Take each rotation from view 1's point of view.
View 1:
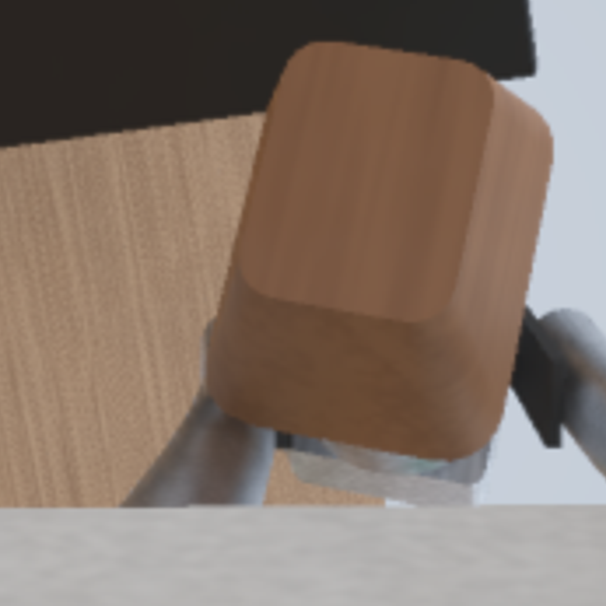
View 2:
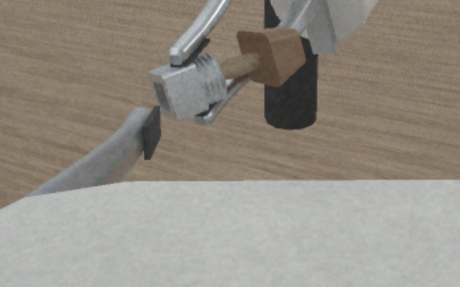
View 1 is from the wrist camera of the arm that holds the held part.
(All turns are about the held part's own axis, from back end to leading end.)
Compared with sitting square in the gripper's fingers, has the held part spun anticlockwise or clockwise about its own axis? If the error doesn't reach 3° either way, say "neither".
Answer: clockwise
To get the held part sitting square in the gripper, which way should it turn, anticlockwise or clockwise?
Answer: anticlockwise
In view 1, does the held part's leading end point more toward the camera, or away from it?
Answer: away
